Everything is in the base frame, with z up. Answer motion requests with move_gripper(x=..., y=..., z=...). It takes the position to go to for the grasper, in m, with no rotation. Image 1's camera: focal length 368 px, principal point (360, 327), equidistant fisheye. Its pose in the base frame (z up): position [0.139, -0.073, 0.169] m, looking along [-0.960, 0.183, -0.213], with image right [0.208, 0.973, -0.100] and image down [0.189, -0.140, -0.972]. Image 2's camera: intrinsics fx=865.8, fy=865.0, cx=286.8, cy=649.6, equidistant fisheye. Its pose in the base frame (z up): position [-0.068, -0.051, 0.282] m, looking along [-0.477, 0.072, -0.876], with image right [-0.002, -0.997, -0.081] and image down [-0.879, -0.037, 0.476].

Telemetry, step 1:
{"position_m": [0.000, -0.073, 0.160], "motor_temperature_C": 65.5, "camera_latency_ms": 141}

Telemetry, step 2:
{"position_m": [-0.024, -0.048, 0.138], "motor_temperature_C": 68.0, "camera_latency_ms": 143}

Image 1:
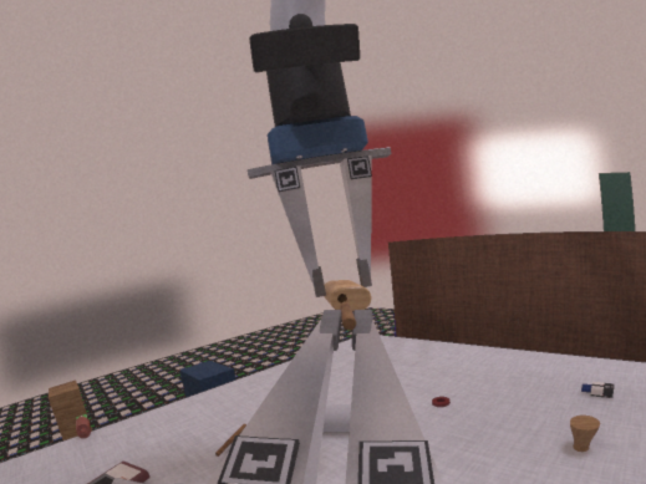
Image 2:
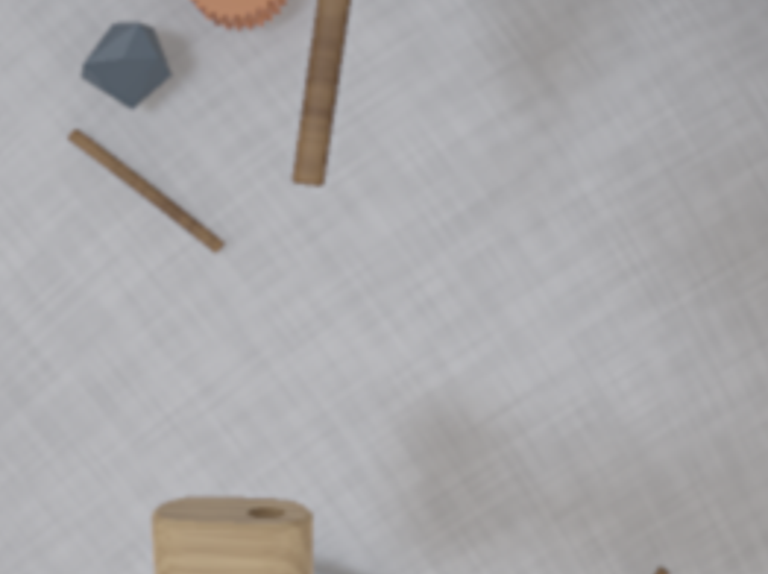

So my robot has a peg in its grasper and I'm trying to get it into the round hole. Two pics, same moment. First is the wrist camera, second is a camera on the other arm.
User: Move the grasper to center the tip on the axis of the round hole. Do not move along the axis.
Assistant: move_gripper(x=-0.024, y=-0.041, z=0.133)
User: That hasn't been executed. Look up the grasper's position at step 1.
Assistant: [0.000, -0.073, 0.160]
